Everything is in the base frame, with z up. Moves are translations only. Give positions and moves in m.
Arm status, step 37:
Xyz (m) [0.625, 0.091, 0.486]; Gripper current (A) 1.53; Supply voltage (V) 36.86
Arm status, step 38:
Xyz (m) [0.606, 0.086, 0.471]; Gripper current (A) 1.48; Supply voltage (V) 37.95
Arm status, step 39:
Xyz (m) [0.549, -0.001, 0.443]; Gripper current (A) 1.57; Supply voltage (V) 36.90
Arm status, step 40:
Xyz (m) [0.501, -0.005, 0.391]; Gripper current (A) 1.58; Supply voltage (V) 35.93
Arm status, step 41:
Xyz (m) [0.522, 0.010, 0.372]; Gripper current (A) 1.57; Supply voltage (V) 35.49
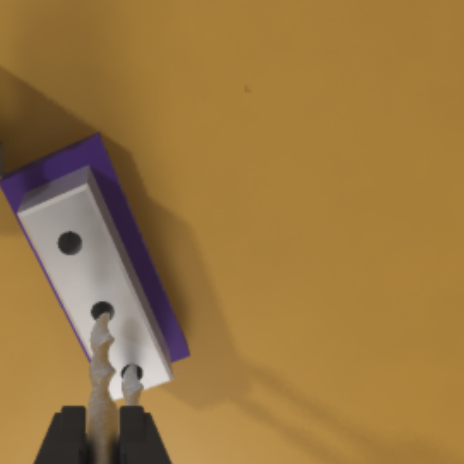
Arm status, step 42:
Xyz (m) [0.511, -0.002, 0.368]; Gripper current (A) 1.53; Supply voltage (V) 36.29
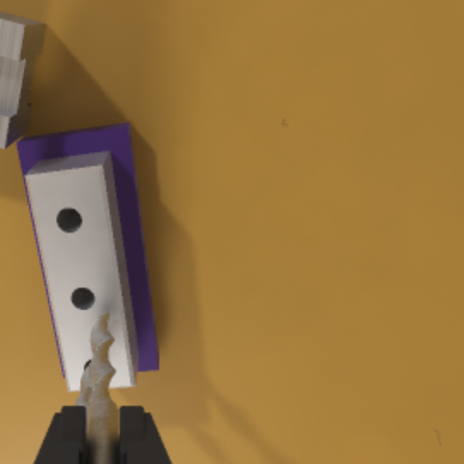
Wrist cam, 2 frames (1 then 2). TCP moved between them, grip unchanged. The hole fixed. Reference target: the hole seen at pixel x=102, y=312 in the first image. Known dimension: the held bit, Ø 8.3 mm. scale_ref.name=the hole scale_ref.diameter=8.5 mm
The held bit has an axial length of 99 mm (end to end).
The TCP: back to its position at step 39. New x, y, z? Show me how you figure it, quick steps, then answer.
Now at [0.511, -0.002, 0.368]
Move by [0.038, 0.001, 0.075]
x: 0.511 + 0.038 = 0.549
y: -0.002 + 0.001 = -0.001
z: 0.368 + 0.075 = 0.443
Answer: [0.549, -0.001, 0.443]
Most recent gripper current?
1.53 A
